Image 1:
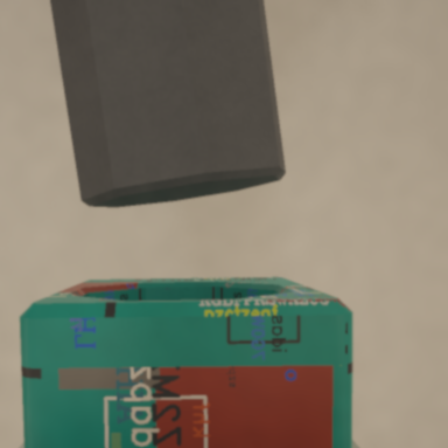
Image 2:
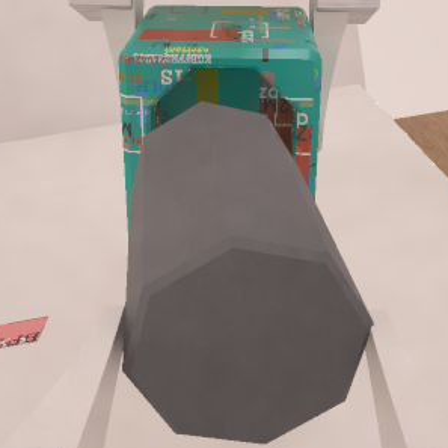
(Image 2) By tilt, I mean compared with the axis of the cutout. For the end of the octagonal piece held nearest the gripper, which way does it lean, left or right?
right
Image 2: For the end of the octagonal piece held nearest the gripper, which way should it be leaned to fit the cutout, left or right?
left
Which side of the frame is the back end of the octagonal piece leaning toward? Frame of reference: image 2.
Right
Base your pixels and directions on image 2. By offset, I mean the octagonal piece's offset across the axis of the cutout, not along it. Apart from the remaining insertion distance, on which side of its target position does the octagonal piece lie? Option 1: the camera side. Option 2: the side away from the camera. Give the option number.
2
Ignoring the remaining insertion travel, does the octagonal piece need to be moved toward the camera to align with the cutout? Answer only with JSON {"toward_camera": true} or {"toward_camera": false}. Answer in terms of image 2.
{"toward_camera": true}
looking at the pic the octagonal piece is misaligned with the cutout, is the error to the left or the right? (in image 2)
to the left
